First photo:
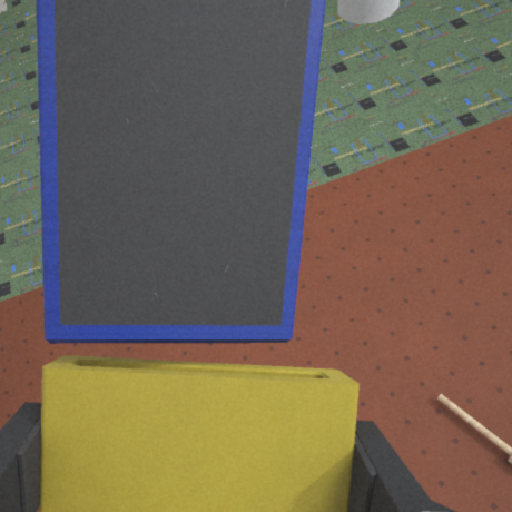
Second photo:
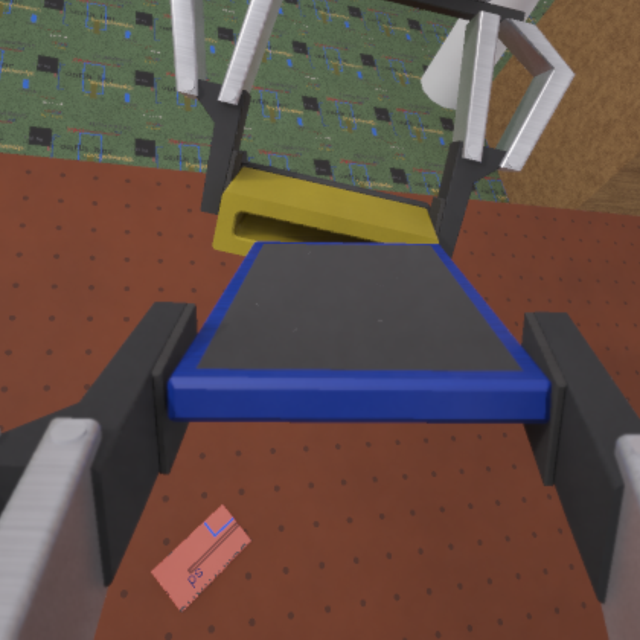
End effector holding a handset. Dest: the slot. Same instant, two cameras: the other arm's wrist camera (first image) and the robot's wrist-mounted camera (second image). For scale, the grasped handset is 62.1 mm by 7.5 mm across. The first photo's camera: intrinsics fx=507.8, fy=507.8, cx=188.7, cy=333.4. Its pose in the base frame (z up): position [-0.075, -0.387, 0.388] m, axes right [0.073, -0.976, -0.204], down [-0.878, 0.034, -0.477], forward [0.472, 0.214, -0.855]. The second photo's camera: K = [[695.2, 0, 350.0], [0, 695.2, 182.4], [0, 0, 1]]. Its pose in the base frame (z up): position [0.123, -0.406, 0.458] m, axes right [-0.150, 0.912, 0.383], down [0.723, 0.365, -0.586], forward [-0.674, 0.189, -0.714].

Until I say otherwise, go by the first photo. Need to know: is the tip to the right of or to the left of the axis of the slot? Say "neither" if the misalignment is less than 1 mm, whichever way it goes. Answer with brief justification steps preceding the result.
Tip at (172,340), slot at (199,368)
Gap along the axis ≈ 6.9 mm
Pushed straight in, it lands at (170,367)
Its miss has a component of 29.0 px to the left
Scale that way ≈ 3.9 px/mm
Offset = 29.0 / 3.9 = 7.4 mm
So: Left
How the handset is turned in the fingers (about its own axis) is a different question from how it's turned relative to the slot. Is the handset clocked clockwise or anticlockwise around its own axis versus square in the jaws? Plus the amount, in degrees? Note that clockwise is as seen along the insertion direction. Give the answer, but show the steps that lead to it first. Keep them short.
Across its tip, its midline runs from (50,341) to (283,340)
Square in the fingers, that would run from (50,340) to (283,340)
So it's rolled about 0°
So: 0 degrees
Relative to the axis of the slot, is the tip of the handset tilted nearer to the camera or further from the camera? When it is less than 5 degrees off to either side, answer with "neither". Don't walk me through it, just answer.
Further
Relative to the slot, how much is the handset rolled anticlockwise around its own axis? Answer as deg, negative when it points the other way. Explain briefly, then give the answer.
Across its tip, its midline runs from (50,341) to (283,340)
Matched to the slot, that would run from (55,334) to (289,347)
So it's rolled about 12° anticlockwise
So: 12
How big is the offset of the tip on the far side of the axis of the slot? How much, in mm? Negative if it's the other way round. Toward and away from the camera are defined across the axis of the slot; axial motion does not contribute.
-0.9
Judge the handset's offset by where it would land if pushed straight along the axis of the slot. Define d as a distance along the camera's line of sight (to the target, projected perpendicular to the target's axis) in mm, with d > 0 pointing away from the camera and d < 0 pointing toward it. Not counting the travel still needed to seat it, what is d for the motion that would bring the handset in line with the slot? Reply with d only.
0.9
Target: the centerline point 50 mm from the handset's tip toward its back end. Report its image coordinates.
(180,130)
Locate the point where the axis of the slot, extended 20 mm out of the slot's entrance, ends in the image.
(203,290)
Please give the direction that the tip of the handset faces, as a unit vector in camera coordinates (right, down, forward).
[-0.05, 0.97, 0.25]
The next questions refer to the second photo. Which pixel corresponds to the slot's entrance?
(325,244)
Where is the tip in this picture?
(347,252)
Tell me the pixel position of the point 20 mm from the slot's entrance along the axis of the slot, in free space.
(322,264)
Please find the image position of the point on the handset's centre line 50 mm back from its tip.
(350,290)
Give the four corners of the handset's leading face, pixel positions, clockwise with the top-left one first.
(257,244), (436,246), (435,261), (257,259)
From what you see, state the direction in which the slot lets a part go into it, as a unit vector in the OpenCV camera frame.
[0.01, -0.24, 0.97]
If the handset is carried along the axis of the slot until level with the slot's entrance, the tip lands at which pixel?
(347,246)
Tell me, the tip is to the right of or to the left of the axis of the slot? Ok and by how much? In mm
Right, 7.5 mm
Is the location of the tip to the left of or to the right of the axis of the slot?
Right
